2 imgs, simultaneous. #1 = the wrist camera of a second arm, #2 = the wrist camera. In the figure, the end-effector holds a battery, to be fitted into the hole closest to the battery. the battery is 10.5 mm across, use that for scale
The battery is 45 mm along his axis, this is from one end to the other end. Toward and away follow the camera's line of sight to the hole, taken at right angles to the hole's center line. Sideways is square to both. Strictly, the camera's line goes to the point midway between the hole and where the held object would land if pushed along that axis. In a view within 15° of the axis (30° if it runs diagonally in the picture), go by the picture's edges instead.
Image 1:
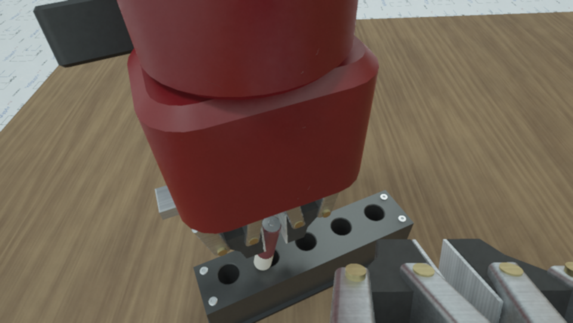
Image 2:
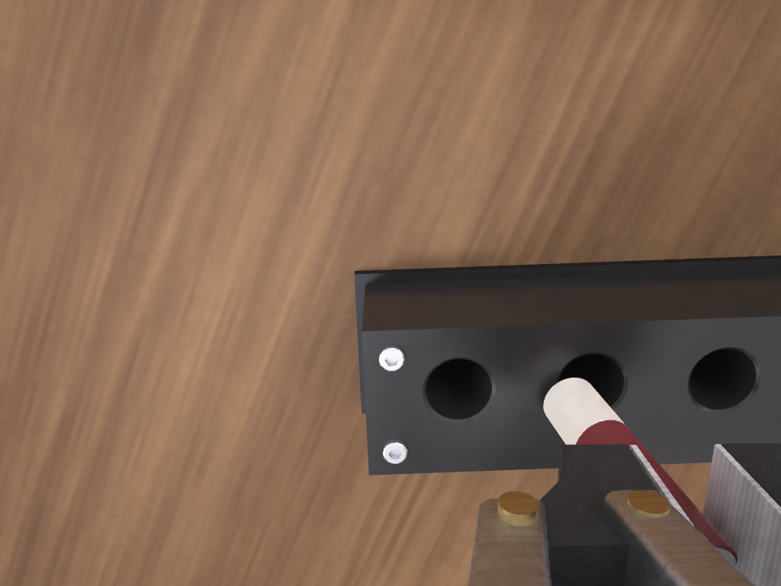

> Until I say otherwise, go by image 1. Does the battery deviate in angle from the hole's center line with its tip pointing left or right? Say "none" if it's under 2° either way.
Left
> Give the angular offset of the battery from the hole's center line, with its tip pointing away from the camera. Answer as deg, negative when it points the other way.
4
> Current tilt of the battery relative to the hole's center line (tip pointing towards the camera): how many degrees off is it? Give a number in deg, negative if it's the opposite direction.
-4
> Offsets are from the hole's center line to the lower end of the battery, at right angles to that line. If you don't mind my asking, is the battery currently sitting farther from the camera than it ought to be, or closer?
closer
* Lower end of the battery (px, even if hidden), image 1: (262, 262)
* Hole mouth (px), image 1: (268, 256)
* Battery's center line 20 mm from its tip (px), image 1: (266, 246)
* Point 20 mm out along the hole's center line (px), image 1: (266, 239)
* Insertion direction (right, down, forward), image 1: [0.04, 0.70, 0.71]
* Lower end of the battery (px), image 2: (568, 400)
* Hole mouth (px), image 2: (591, 385)
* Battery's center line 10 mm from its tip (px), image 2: (591, 429)
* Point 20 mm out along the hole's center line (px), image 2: (628, 437)
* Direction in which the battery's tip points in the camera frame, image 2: [-0.17, -0.39, 0.91]
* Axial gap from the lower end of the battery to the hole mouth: 1.0 mm
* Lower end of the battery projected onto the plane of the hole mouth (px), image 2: (566, 397)
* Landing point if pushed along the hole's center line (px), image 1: (262, 263)
